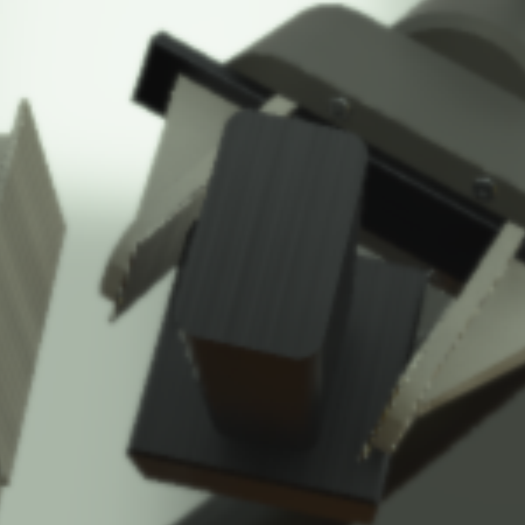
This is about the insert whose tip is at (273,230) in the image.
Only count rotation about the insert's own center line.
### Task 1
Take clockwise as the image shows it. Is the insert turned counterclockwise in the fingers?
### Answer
yes
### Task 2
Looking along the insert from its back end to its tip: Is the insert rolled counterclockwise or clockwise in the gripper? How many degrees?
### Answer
17° clockwise
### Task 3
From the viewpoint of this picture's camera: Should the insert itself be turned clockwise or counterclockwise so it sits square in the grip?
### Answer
clockwise
